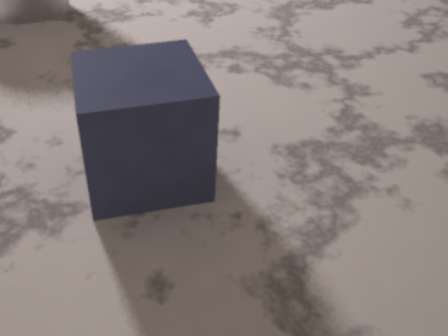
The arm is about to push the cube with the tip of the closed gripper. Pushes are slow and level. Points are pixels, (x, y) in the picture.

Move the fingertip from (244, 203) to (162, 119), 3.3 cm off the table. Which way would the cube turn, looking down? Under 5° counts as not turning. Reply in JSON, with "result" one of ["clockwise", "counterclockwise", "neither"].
{"result": "counterclockwise"}
